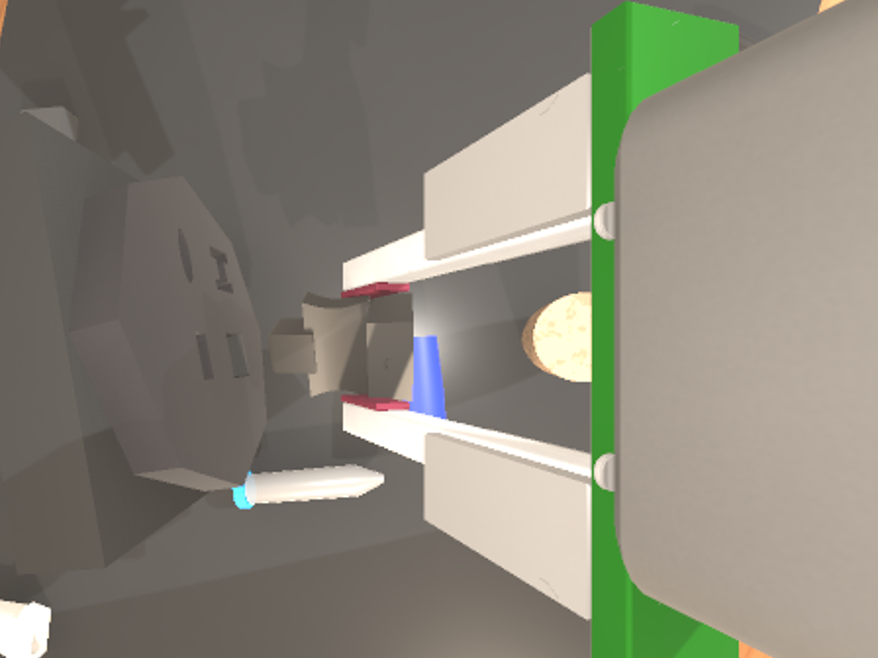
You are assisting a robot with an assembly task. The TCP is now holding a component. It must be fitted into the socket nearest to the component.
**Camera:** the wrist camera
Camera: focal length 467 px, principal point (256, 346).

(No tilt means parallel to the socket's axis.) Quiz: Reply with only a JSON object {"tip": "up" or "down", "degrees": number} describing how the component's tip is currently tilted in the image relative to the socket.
{"tip": "up", "degrees": 12}
